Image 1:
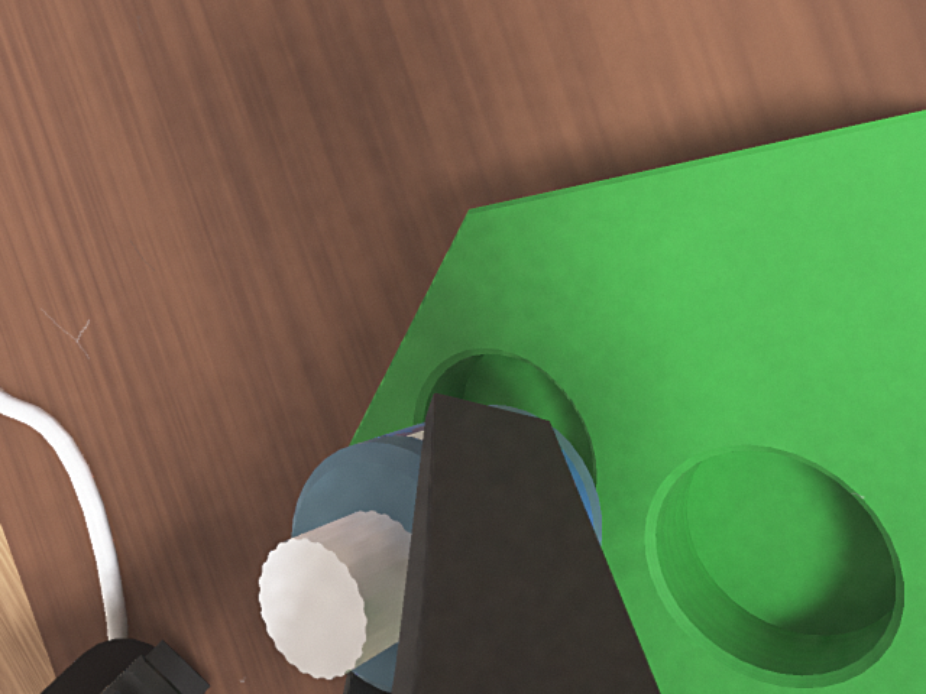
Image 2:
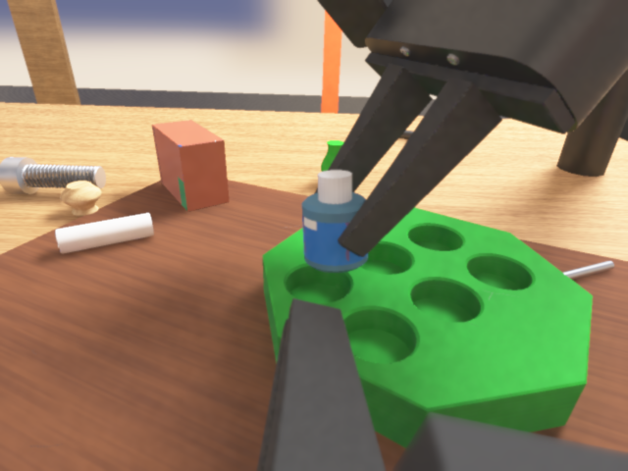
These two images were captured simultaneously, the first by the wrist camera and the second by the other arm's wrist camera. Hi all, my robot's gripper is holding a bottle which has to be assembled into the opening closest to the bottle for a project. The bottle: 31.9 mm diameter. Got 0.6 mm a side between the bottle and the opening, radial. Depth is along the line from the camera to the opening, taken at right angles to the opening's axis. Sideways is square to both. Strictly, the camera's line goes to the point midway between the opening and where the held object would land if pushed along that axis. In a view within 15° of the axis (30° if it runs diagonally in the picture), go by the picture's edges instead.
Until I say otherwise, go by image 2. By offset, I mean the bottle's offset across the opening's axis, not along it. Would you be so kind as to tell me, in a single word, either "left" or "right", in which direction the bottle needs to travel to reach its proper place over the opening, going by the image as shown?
left
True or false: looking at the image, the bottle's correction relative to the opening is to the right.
False
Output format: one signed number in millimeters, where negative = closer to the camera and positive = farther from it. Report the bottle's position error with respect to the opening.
4
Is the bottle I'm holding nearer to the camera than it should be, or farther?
It's farther than it should be.
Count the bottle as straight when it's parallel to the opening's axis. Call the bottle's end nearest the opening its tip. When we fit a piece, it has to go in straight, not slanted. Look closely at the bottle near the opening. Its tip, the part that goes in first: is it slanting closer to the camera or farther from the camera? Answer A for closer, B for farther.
A
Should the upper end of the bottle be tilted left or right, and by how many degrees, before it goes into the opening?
Right, 4 degrees
